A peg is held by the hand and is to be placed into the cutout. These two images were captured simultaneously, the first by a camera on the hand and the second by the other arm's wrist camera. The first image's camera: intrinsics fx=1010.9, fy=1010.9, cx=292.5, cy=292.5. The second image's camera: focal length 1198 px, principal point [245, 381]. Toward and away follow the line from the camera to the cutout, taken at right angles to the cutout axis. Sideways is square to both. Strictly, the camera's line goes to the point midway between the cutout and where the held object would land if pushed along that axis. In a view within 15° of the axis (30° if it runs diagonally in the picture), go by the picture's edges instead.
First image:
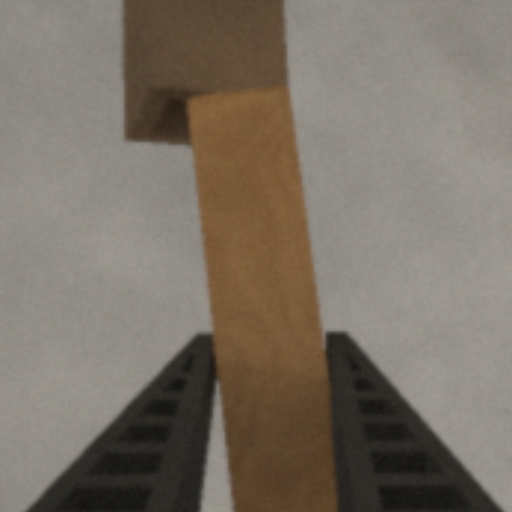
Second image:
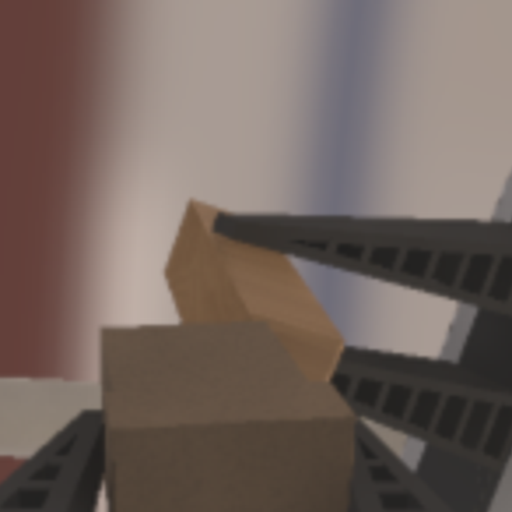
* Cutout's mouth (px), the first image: [204, 121]
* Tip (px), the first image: [239, 108]
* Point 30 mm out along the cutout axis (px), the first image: [209, 277]
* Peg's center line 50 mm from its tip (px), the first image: [275, 397]
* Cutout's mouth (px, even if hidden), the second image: [183, 402]
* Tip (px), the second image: [280, 377]
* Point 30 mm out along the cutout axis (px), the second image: [161, 346]
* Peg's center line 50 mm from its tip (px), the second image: [229, 279]
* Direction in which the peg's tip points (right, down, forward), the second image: [0.17, 0.38, -0.91]
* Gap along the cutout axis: 4.2 mm
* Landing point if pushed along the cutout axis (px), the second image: [285, 385]
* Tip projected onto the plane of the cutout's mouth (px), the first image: [238, 86]
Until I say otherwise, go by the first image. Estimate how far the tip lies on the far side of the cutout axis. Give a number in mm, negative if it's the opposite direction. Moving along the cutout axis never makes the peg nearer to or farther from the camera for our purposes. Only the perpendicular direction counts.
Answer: -14.6
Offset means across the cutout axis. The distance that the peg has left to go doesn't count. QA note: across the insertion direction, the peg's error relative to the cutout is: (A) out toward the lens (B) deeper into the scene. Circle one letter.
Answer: A
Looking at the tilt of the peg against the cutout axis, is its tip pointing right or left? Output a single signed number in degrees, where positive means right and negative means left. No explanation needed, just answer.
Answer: -4.1
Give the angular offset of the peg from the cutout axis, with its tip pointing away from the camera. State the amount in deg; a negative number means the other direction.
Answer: -1.0
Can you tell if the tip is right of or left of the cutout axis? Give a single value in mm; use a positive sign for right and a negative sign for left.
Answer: 6.4
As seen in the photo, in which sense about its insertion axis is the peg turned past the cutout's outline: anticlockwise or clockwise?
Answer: anticlockwise
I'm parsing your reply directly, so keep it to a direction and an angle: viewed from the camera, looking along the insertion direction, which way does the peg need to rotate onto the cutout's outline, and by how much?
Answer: clockwise 19.4°
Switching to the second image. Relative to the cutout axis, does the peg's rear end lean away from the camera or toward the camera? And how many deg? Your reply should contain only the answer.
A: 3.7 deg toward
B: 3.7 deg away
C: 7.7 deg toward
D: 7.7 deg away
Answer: A
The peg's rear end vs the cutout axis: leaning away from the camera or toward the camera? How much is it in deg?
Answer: Toward, 3.7 deg
